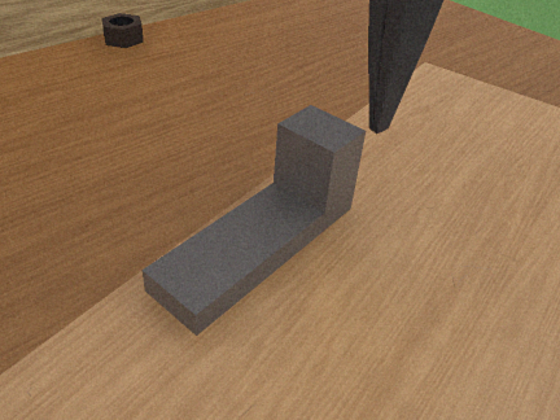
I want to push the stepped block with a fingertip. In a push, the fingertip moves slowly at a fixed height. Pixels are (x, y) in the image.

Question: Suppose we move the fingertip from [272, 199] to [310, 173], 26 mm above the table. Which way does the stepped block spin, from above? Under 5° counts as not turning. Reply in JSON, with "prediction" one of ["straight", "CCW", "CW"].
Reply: {"prediction": "straight"}
